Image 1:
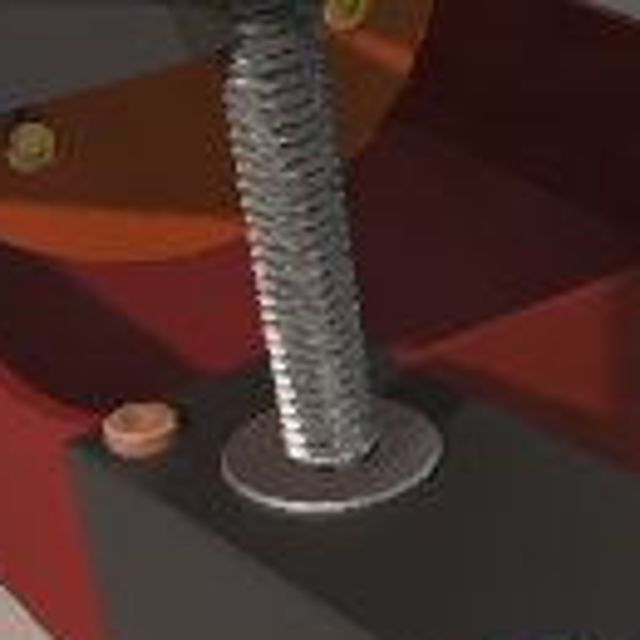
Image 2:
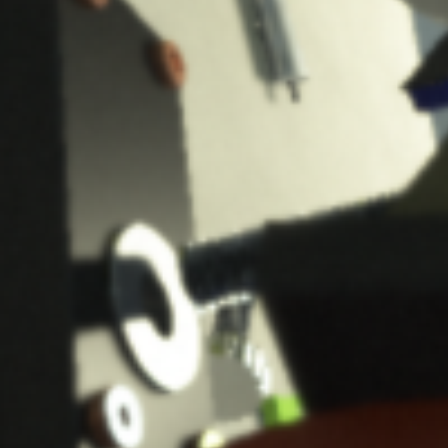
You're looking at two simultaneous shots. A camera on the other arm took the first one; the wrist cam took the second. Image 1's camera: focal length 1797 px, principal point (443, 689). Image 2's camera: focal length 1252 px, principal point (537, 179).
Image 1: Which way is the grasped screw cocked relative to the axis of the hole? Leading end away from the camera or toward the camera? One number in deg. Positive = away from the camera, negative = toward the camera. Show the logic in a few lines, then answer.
If it were straight, the grasped screw would be seen about 60° from end-on
It's seen about 59° from end-on
Its rear end leans 60 - 59 = 1° toward the camera, so its leading end points away from the camera
Answer: 1
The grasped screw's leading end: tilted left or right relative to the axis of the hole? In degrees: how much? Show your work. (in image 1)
Leading end at (331, 443)
30 mm back along its center line: (276, 92)
If it were straight, that would be at (291, 88)
The difference has a component of 15.1 px left
At about 13.61 px/mm, that's 15.1 / 13.61 = 1.1 mm
Its rear end leans asin(1.1 / 30) = 2° that way, so its leading end points right
Answer: Right, 2°
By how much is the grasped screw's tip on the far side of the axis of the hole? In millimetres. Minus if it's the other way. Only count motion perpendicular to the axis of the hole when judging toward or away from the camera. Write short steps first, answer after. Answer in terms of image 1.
Image 1: leading end at (331, 443), hole at (331, 446)
Image 2: leading end at (189, 278), hole at (158, 306)
Let g be the gap along the axis, d the offset away from image 1's camera, and s the offset to the right in image 1
s ≈ 0.0 mm
In image 1 it looks 0.3 mm out along the axis: 0.87 g + 0.5 d = 0.3
In image 2 it looks 4.0 mm out along the axis: 0.92 g - 0.35 d - 0.19 s = 4.0
Solving: g = 2.8 mm, d = -4.2 mm
Answer: -4.2
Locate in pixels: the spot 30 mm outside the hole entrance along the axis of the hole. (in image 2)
(413, 232)
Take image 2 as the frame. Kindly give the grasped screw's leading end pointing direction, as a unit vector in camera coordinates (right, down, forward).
[-0.96, 0.25, 0.07]
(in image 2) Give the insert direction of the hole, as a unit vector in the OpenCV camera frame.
[-0.96, 0.28, 0.10]
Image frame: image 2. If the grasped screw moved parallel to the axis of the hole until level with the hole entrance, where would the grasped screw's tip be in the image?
(166, 284)
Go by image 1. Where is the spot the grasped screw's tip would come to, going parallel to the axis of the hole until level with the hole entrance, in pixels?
(334, 471)
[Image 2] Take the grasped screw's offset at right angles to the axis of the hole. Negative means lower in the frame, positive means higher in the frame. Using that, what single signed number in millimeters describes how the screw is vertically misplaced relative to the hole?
+2.1 mm
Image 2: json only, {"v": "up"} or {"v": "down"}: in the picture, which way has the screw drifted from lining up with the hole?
{"v": "up"}
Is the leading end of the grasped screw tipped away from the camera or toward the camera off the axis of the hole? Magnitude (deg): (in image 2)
Toward, 2°
